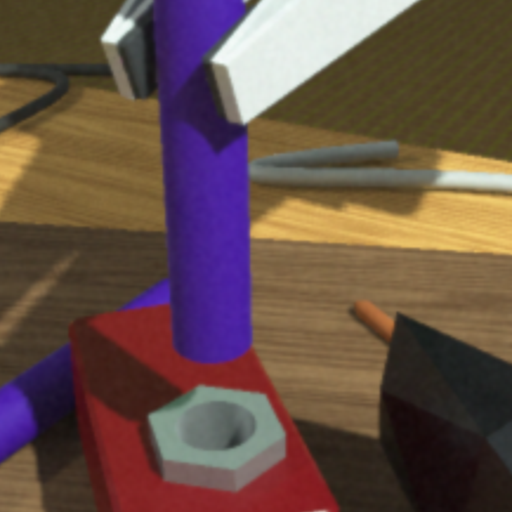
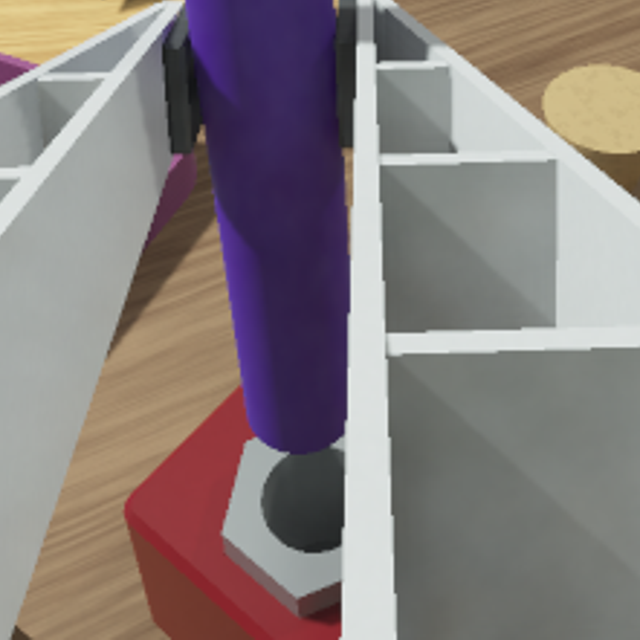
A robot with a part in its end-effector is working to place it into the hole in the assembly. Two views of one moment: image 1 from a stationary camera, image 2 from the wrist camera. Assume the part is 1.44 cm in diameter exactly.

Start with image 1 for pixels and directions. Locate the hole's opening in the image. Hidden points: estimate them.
(216, 425)

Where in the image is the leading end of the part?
(212, 340)

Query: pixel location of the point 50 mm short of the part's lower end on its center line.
(201, 77)

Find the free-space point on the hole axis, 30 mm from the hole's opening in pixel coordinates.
(210, 286)

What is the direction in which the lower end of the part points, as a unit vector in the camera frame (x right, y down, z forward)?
[0.02, 0.92, 0.40]

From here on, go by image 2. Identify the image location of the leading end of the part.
(302, 402)

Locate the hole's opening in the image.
(316, 497)

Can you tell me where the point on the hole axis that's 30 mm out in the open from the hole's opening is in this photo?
(302, 358)

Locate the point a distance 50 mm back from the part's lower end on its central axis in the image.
(271, 107)

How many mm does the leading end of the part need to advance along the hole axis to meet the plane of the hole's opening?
19.6 mm

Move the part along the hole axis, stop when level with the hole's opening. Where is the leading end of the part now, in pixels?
(311, 489)

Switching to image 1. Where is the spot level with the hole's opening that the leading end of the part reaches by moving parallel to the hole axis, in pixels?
(215, 429)

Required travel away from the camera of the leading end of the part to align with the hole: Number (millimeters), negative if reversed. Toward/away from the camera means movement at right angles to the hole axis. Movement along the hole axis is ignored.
+1.4

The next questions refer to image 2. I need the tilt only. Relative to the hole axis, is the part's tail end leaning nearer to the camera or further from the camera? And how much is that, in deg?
0 degrees

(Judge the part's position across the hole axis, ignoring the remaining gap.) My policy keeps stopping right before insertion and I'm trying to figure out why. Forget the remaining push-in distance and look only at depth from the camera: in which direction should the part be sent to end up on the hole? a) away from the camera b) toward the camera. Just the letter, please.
b
